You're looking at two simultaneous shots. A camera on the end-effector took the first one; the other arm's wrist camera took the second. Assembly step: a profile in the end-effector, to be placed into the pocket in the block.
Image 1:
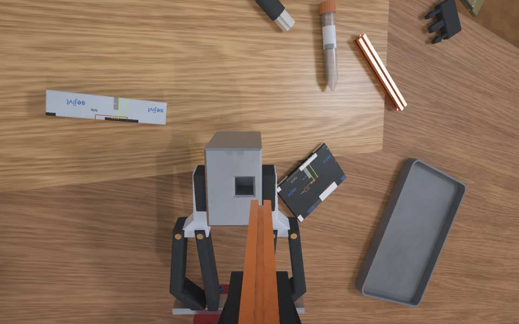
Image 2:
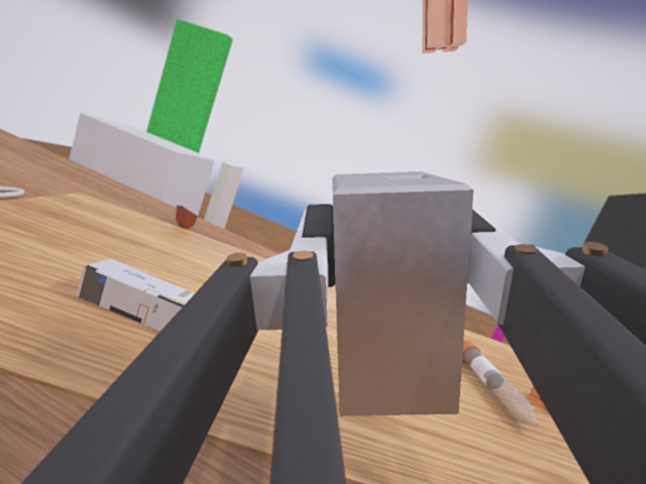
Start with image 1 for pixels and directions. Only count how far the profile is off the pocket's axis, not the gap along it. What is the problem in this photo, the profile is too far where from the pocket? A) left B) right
B

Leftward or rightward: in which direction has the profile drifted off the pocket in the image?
Rightward
